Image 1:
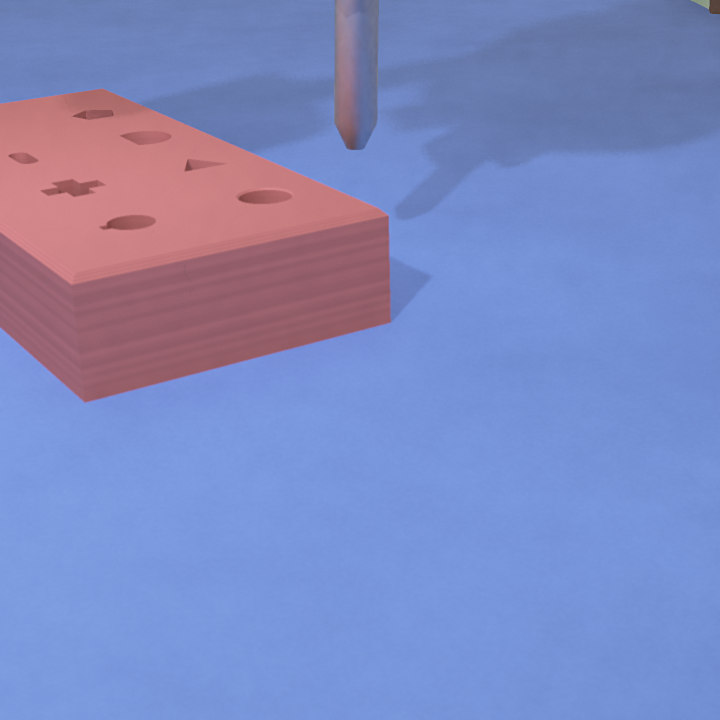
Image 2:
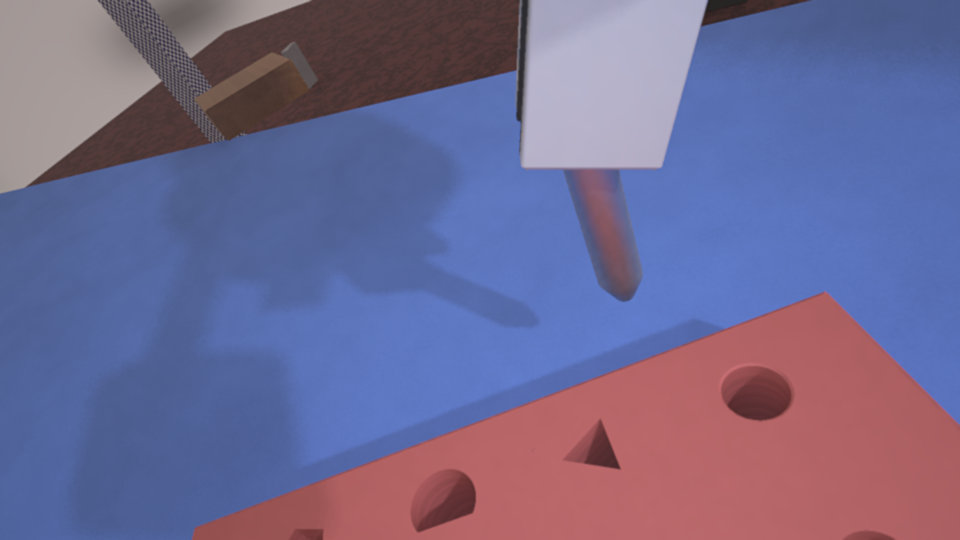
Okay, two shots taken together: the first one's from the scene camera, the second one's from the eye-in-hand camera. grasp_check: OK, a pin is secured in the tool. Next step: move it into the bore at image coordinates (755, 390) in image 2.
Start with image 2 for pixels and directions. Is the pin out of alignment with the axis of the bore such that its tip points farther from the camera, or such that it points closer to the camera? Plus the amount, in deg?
Closer, 2 deg
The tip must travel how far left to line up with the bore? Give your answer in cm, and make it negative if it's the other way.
-1.87
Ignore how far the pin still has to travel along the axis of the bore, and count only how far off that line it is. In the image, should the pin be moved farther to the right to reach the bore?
Yes
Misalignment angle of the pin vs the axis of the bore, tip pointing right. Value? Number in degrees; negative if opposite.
0
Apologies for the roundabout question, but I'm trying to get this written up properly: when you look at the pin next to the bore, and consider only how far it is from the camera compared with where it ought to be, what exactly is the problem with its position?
It's too far from the camera
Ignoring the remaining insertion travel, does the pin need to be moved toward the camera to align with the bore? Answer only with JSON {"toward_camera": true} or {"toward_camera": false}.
{"toward_camera": true}
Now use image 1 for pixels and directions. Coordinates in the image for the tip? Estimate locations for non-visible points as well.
[355, 147]
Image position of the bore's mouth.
[265, 195]
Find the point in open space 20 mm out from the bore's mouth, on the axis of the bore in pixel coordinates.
[259, 91]
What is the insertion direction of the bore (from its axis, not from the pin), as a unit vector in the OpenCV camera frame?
[0.02, 0.92, 0.39]
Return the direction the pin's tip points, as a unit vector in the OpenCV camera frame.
[-0.01, 0.92, 0.38]
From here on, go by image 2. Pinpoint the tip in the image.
[625, 294]
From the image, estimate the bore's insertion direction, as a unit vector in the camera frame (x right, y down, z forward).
[0.35, 0.69, 0.63]
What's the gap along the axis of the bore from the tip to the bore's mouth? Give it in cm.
0.25 cm
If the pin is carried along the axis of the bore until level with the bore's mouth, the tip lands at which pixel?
[627, 303]
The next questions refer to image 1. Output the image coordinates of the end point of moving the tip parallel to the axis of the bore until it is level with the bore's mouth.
[355, 159]
